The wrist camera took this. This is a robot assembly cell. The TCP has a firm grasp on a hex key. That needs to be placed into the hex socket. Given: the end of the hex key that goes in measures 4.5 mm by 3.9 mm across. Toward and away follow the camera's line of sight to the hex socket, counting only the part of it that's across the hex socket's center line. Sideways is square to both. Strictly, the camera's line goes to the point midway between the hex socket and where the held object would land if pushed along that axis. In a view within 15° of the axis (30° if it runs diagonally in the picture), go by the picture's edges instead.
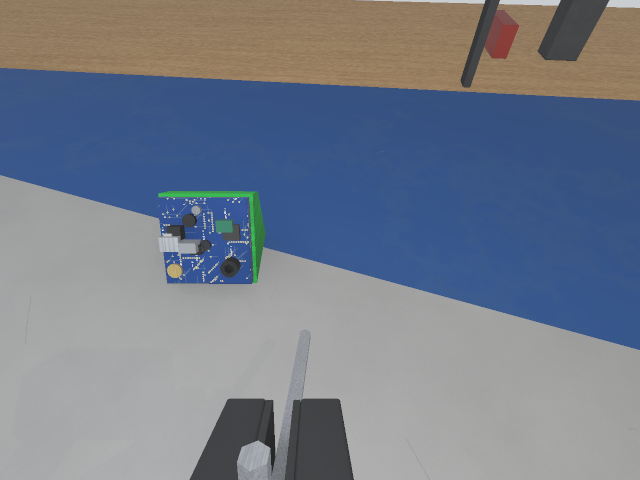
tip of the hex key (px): [305, 334]
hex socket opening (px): [228, 269]
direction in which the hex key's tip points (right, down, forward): [0.04, -0.24, 0.97]
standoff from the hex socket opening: 44.3 mm
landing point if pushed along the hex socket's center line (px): [310, 287]
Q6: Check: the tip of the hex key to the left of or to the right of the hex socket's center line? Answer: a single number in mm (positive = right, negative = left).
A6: 41.6
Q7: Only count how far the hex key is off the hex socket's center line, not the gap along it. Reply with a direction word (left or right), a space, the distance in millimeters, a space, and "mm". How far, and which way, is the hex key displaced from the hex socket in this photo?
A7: right 41.6 mm
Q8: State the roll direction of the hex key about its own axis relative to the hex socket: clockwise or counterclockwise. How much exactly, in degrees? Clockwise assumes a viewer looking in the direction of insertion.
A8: Hard to tell from this view: probably between 22° clockwise and 7° counterclockwise. A closer look or another angle would help.
